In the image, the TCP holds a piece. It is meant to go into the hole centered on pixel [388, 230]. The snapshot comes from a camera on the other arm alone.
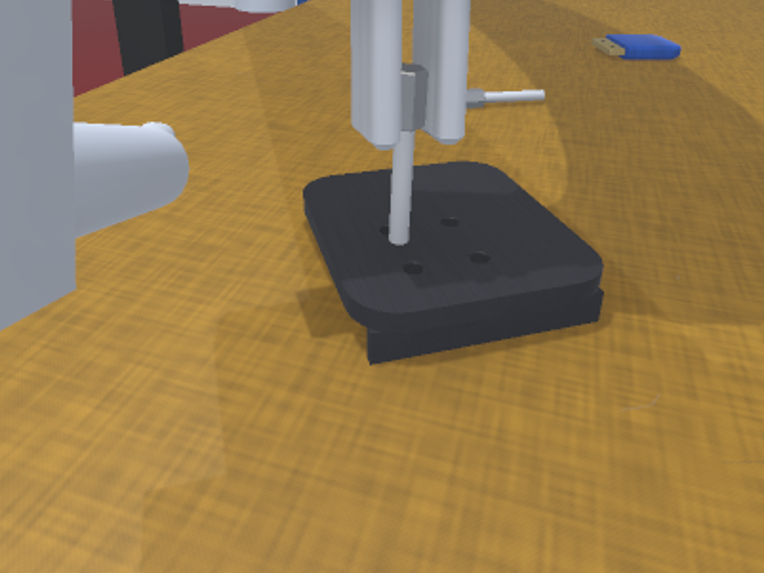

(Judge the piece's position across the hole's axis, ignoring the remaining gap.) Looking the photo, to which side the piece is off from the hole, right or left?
Right
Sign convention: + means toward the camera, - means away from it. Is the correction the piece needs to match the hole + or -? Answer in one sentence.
The correction is -.
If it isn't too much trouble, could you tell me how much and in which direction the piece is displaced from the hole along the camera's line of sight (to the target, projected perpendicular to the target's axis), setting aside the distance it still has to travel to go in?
8.2 mm toward the camera
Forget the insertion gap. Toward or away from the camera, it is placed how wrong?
Too much toward the camera
